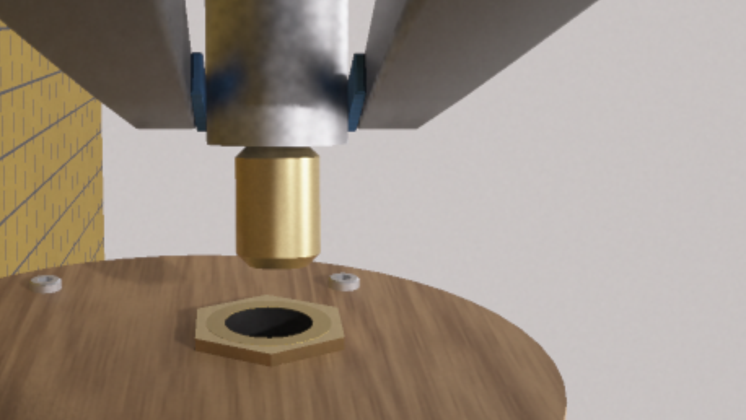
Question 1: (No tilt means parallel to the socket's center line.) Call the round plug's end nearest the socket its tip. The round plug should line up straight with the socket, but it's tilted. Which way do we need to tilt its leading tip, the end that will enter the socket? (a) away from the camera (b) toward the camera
a

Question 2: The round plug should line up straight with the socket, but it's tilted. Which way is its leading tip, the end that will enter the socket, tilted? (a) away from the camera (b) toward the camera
b

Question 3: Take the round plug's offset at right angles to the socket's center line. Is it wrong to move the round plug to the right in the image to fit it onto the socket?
Yes
